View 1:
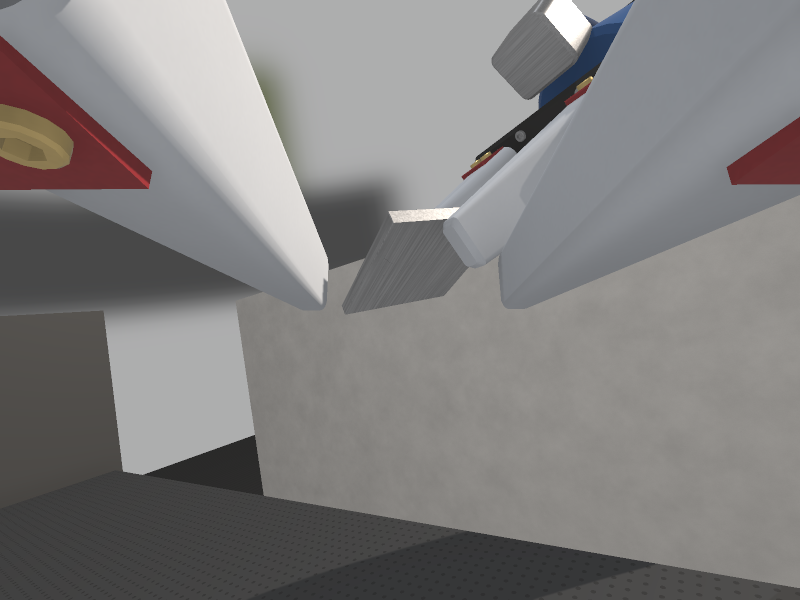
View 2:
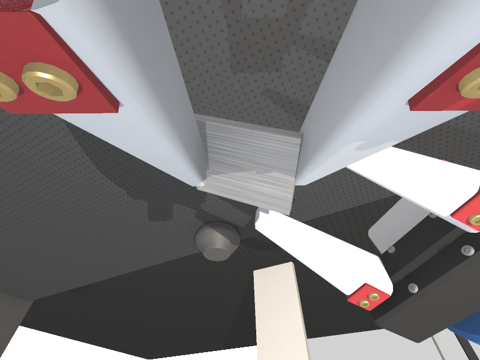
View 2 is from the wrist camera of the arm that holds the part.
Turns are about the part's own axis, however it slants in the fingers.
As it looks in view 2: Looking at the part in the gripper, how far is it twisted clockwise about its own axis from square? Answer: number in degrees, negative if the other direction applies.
+22
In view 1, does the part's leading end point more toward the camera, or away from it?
toward
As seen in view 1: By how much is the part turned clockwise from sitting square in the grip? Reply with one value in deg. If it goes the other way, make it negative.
-22
